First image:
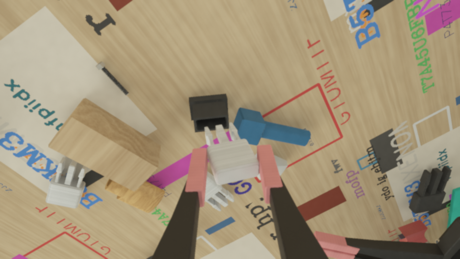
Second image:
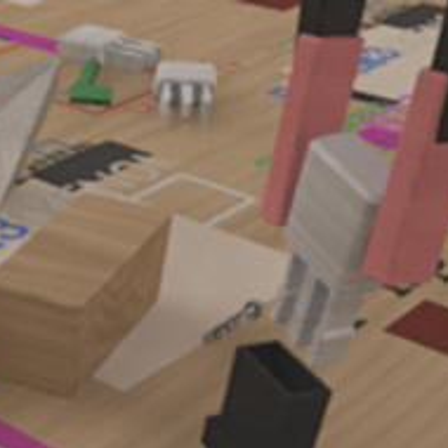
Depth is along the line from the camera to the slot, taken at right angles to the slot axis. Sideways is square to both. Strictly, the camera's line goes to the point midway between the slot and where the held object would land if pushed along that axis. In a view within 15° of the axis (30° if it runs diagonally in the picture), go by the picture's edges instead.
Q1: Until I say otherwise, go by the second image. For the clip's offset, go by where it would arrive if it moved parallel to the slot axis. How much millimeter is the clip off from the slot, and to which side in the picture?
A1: 2.6 mm to the right
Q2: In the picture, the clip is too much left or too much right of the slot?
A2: Too much right
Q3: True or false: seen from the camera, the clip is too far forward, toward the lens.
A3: True
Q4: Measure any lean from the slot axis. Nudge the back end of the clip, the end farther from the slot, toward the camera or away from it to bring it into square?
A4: Away from it
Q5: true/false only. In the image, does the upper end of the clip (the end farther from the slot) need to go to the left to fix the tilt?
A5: true
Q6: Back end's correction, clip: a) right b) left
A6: b
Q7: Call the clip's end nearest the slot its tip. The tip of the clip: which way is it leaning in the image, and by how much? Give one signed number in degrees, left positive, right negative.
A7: 1.7°
